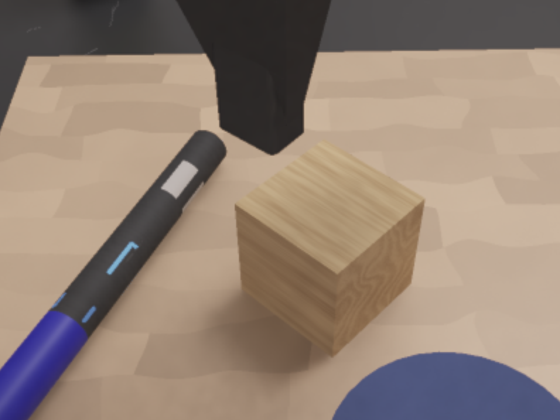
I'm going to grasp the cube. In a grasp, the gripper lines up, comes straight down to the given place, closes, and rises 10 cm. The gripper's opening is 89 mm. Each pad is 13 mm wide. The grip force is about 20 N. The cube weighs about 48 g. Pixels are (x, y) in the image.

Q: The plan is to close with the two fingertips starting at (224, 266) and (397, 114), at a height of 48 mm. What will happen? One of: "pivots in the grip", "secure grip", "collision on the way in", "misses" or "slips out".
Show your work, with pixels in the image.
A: Way in: clear.
Between the pads: nothing. They close 5 mm short of it.
Answer: misses
